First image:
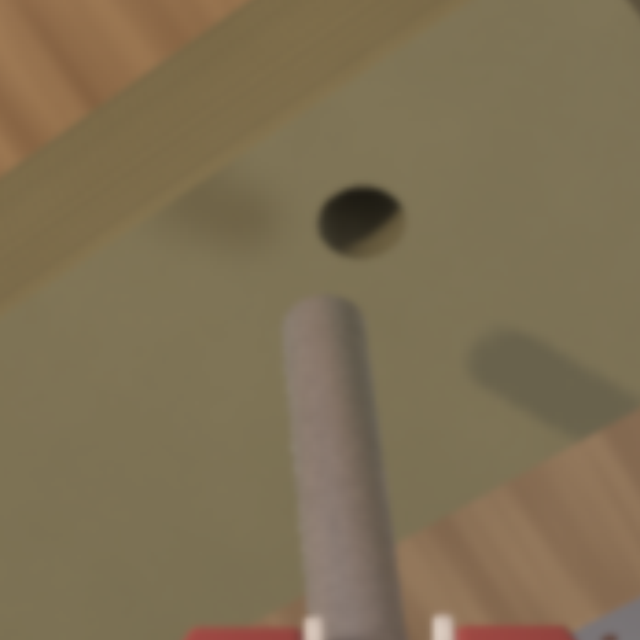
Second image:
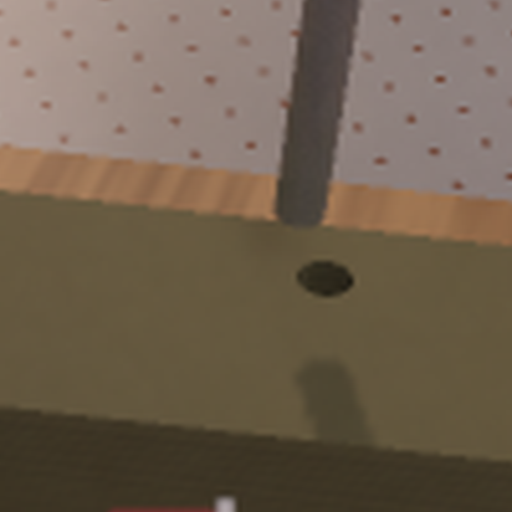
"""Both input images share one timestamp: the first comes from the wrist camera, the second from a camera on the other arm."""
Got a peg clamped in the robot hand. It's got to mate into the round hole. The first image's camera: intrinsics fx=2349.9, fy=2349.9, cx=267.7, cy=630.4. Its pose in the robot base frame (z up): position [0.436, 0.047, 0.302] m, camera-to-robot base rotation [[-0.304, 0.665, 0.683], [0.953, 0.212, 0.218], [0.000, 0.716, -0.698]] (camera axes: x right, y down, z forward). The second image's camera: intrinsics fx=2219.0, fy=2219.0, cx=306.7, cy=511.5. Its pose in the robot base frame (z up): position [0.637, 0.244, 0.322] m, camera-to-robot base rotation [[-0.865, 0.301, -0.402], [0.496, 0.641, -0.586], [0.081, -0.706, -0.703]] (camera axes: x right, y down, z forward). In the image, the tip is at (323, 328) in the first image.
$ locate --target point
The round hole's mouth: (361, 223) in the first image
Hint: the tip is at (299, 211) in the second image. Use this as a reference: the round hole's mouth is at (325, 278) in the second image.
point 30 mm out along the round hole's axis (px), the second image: (350, 49)

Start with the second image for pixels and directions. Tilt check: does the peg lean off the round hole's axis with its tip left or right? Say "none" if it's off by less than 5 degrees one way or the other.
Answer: none
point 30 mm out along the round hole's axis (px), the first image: (375, 514)
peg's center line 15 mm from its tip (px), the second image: (316, 99)
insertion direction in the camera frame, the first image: [0.00, -0.72, 0.70]
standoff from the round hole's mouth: 8.9 mm
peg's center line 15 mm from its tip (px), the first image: (340, 474)
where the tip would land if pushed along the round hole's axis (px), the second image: (293, 275)

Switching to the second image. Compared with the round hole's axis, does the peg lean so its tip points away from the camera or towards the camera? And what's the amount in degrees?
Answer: away, 2 degrees

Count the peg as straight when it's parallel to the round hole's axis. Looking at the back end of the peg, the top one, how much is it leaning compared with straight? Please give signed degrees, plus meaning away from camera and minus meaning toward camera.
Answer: -2°
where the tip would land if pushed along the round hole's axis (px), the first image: (321, 249)

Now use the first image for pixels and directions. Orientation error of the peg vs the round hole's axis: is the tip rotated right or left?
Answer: left

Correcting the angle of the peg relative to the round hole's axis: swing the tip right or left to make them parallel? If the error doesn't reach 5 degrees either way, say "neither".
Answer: neither

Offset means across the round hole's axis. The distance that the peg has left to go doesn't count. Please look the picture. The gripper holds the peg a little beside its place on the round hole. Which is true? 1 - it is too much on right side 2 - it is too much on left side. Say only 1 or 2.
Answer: 2

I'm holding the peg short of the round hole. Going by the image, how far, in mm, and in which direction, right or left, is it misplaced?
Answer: 2.9 mm, left
